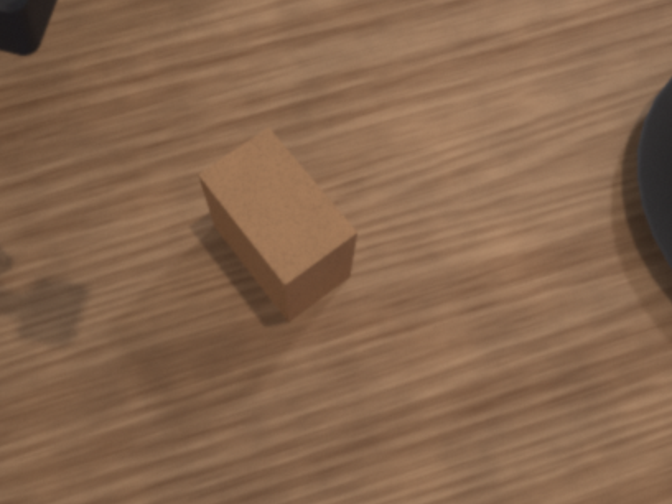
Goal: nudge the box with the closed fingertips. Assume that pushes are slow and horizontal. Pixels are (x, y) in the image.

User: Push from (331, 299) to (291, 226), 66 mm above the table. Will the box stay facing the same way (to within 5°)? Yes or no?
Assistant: Yes
